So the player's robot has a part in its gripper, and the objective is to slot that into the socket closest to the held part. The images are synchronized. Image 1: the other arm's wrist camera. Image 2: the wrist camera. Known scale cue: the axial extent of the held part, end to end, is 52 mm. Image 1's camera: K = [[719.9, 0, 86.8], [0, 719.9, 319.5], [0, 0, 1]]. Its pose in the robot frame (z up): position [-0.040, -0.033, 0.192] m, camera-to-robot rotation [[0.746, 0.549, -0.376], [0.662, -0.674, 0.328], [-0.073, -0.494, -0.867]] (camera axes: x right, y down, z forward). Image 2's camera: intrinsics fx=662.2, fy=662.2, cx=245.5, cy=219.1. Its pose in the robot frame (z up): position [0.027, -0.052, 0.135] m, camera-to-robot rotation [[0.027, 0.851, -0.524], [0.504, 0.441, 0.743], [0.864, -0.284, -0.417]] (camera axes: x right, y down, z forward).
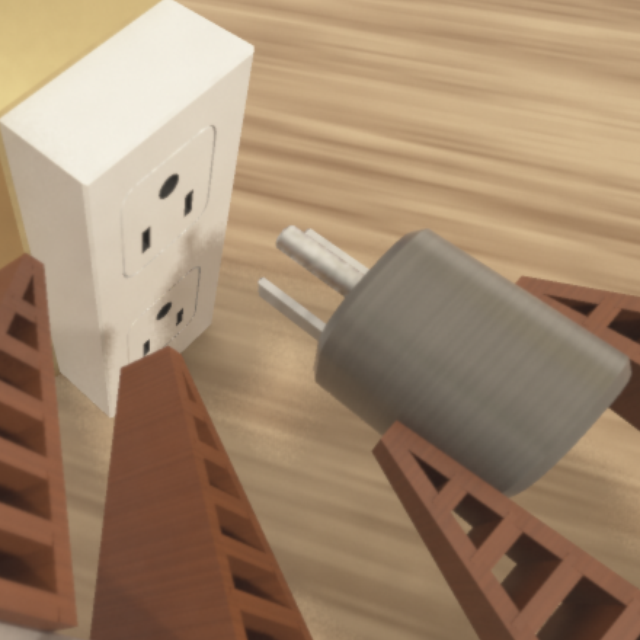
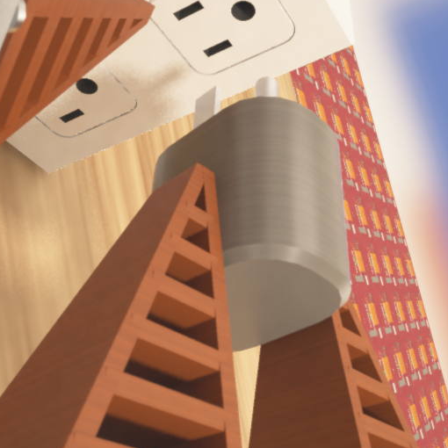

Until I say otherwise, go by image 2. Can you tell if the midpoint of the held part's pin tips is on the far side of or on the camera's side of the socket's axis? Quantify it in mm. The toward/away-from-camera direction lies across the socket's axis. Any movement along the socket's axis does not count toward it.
0.4 mm to the far side
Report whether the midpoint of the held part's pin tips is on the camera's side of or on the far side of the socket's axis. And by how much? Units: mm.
0.4 mm to the far side
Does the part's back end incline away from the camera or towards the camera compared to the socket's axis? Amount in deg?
1 degree towards
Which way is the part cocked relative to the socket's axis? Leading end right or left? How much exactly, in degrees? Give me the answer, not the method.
1 degree right
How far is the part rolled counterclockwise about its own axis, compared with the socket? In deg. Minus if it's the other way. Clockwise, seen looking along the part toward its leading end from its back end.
13
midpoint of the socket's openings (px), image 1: (168, 205)
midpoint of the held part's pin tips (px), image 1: (282, 249)
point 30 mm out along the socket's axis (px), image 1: (289, 293)
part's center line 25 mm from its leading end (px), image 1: (400, 335)
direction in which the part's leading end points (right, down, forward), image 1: [-0.68, -0.61, 0.41]
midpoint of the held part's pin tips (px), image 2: (246, 97)
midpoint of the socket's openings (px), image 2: (221, 21)
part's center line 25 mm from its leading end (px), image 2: (243, 188)
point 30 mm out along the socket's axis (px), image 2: (217, 113)
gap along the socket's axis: 24.5 mm
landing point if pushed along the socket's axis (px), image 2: (247, 23)
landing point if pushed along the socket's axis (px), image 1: (181, 179)
